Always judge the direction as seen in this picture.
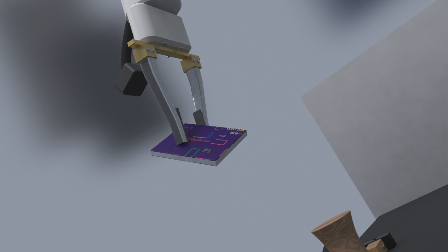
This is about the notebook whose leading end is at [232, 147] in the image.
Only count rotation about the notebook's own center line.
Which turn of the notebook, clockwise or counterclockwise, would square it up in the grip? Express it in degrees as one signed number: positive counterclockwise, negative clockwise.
-29
